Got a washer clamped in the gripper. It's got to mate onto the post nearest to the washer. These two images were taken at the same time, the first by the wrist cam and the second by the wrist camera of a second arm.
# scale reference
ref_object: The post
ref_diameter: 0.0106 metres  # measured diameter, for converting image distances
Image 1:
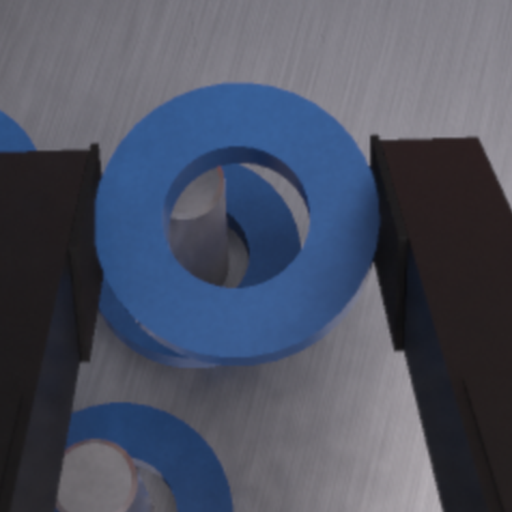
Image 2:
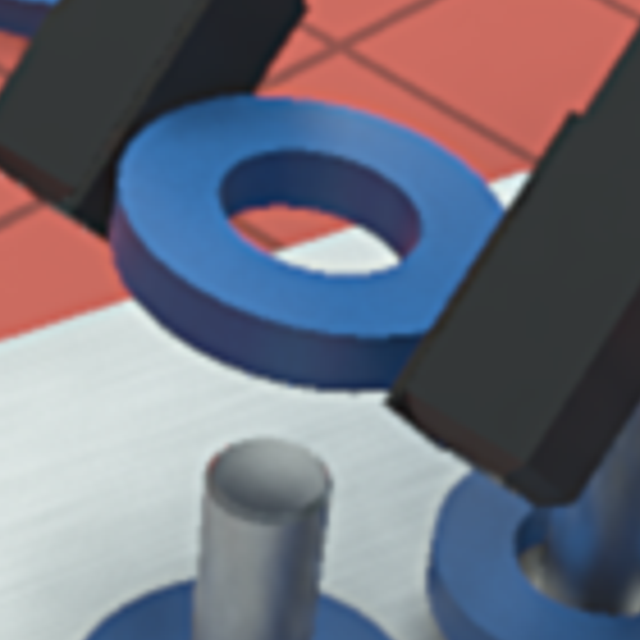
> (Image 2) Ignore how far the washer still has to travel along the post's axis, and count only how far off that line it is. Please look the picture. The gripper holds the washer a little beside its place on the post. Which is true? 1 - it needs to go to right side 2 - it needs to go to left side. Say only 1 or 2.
2
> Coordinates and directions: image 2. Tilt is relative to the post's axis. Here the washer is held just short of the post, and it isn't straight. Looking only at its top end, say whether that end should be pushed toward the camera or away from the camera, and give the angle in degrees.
Toward the camera, 2°
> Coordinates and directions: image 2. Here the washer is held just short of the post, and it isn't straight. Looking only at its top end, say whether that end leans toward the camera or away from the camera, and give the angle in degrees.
Away from the camera, 2°
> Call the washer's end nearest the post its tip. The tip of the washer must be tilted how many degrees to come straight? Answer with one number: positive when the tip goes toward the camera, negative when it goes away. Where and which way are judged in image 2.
-2°
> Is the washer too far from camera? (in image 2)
Yes
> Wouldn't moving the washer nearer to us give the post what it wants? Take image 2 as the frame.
Yes
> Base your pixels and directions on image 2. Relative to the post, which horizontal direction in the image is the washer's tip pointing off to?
Left
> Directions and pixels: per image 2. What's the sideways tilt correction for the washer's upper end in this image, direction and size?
Left, 6°
